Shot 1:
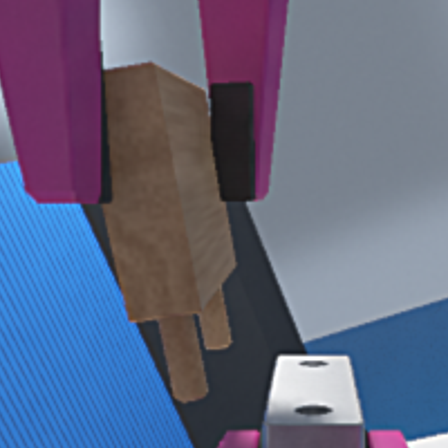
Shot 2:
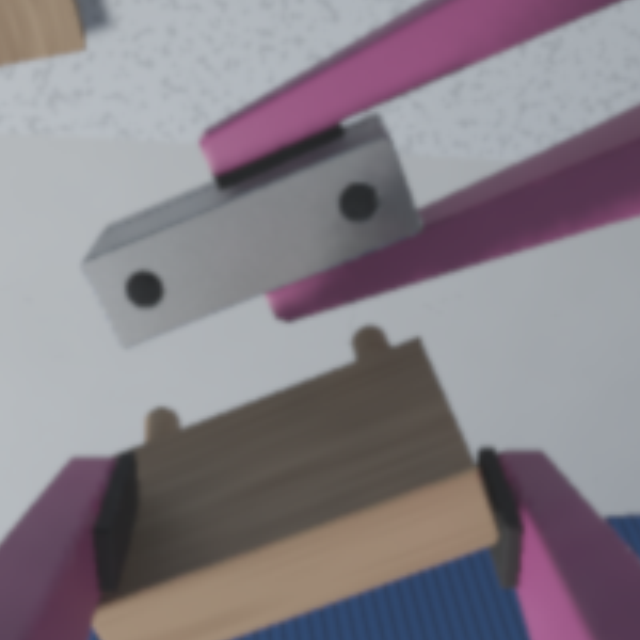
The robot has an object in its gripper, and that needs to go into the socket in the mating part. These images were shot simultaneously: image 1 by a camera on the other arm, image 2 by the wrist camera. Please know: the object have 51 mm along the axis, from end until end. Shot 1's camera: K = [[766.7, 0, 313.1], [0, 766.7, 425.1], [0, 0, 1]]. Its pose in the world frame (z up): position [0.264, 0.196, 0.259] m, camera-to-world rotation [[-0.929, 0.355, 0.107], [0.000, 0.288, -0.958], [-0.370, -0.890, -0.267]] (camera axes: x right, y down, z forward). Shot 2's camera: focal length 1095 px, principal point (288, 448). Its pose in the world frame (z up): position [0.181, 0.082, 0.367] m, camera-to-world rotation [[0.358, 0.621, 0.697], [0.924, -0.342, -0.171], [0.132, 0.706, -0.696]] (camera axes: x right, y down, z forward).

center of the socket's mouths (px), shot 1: (313, 383)
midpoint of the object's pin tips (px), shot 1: (206, 369)
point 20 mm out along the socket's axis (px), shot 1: (313, 273)
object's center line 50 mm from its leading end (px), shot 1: (151, 86)
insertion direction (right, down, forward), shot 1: [0.00, 0.96, 0.29]
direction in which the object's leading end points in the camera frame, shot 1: [0.14, 0.93, 0.33]
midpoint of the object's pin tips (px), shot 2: (264, 380)
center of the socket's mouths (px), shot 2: (250, 246)
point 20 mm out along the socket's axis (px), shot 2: (244, 285)
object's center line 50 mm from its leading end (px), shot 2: (293, 575)
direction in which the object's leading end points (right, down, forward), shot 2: [-0.09, -0.52, 0.85]
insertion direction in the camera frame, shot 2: [0.01, -0.43, 0.90]
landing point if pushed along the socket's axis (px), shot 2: (264, 377)
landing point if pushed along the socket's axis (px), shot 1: (207, 376)

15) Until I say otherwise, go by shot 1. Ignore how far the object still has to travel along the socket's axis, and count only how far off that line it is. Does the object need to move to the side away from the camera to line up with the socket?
No

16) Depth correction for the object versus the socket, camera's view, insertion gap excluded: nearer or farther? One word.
nearer

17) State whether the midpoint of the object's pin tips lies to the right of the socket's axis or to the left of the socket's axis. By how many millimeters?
left, 20 mm

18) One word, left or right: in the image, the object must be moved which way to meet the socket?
right

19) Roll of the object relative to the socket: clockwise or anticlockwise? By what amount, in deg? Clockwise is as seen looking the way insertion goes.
clockwise, 1 degree

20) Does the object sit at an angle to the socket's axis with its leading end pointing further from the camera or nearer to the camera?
further

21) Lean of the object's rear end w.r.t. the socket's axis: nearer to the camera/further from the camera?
nearer

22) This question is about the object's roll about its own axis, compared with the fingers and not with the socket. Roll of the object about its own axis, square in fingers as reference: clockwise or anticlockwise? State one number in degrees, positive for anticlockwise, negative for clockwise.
+20

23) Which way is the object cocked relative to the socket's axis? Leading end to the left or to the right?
right

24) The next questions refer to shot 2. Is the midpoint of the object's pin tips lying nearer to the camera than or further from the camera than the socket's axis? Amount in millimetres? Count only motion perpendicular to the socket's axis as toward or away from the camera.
further, 21 mm
